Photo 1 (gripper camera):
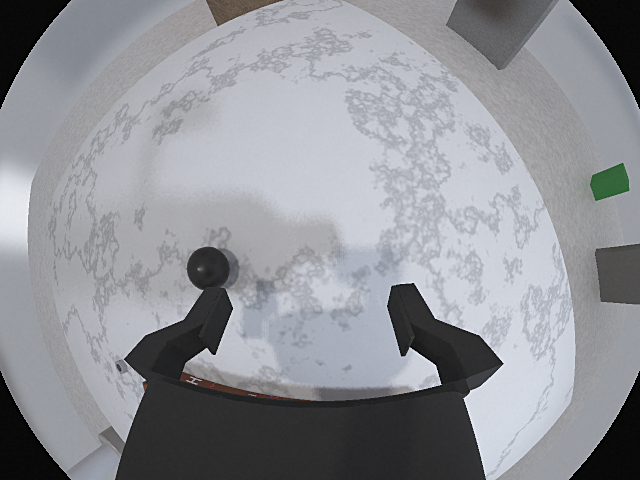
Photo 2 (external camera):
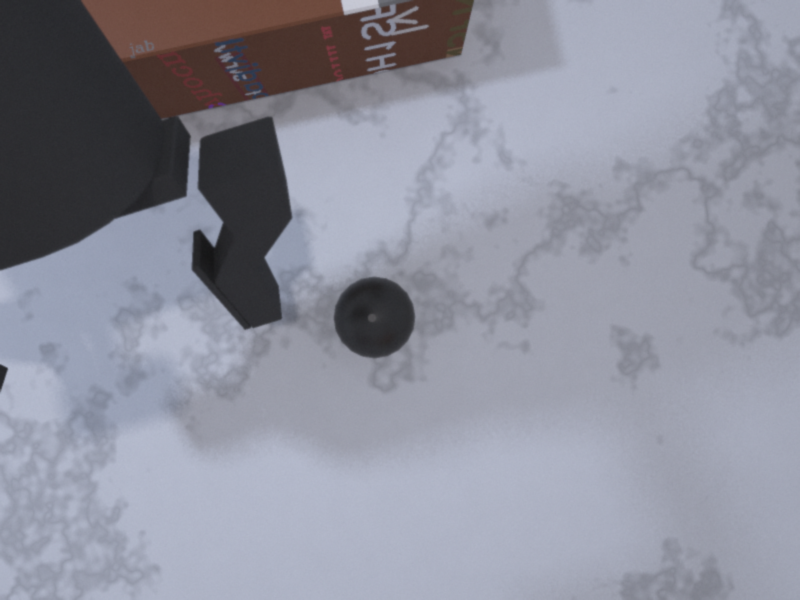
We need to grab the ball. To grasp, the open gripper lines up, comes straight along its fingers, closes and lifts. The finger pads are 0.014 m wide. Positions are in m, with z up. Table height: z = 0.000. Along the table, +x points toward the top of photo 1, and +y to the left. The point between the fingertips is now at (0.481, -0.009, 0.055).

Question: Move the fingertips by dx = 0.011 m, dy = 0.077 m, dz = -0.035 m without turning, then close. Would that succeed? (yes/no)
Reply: yes

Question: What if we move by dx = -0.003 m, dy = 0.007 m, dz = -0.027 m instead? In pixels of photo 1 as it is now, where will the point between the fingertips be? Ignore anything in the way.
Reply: (298, 296)

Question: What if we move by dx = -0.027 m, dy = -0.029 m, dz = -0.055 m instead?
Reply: (353, 321)
